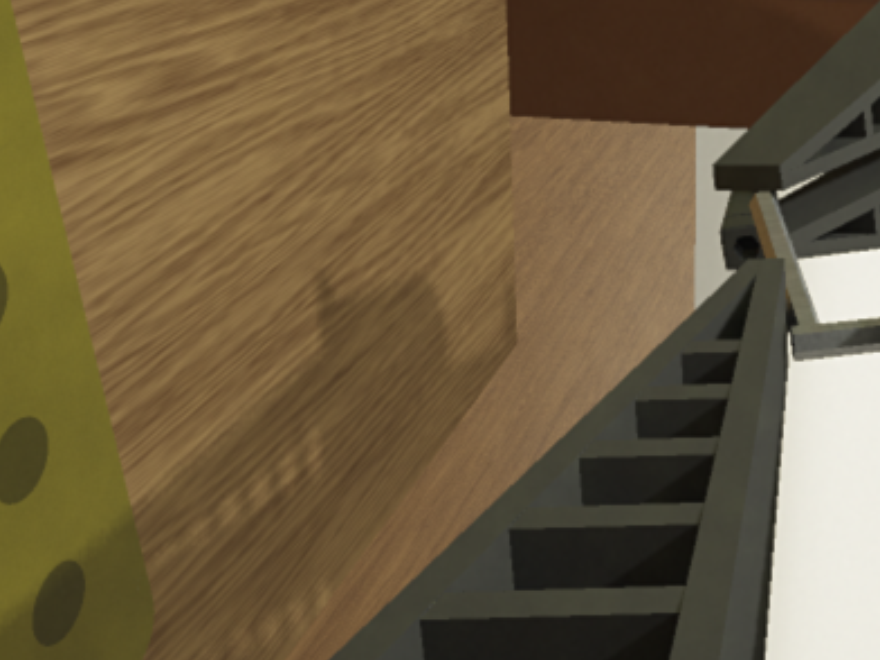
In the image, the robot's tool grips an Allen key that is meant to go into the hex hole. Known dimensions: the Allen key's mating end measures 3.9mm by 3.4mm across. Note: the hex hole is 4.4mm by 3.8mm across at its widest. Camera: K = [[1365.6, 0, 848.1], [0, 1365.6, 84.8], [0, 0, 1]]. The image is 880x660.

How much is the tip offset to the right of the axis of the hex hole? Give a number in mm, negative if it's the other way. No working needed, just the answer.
0.9
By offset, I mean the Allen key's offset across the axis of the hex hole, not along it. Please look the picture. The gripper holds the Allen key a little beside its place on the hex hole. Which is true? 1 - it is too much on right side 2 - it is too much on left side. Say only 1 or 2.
1
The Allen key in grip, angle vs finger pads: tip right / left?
left
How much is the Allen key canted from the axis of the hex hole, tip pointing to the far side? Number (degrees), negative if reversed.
-4
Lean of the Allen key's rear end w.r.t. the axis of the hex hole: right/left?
right
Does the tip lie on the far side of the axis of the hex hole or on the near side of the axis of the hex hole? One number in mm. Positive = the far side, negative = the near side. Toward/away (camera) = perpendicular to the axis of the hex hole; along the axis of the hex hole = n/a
-11.7
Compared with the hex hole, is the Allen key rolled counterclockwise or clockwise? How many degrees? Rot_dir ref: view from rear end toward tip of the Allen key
6 degrees clockwise
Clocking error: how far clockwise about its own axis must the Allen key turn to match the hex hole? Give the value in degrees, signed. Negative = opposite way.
-6
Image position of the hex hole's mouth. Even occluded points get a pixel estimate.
[746, 247]
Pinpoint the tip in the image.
[762, 202]
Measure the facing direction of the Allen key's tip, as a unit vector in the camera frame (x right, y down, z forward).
[-0.19, -0.31, 0.93]
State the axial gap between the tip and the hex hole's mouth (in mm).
13.4
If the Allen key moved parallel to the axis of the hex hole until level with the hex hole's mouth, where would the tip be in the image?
[767, 176]
